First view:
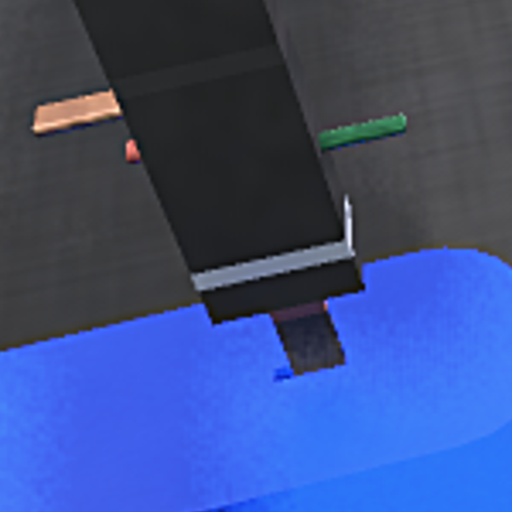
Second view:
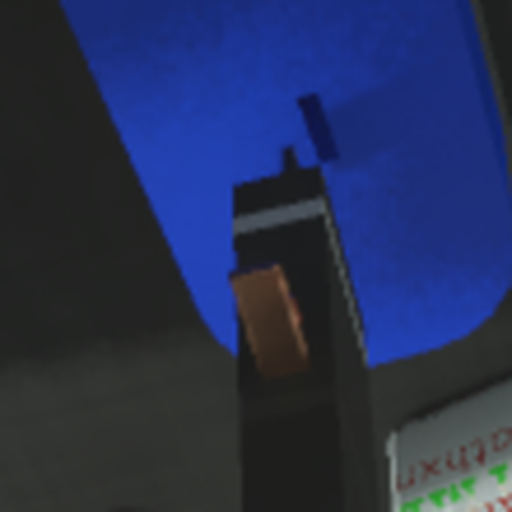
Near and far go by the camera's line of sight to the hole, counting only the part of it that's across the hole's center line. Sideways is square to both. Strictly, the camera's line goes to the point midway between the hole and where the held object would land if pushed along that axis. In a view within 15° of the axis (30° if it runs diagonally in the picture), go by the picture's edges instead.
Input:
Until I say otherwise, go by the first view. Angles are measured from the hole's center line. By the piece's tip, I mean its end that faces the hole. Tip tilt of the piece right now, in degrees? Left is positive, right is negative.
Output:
-2°

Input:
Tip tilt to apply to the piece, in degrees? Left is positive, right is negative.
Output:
+2°

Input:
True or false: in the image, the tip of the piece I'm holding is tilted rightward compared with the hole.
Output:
True

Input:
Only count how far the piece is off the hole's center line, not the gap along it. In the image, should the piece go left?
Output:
Yes

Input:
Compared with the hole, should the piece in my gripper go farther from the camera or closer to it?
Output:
It should go farther from the camera.

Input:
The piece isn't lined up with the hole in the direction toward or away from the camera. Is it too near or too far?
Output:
Too near

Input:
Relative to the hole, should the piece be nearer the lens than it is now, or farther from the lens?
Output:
Farther

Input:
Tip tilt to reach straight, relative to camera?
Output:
2° away from the camera.

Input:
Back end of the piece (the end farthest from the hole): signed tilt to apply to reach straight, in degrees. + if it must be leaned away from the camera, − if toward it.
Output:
-2°
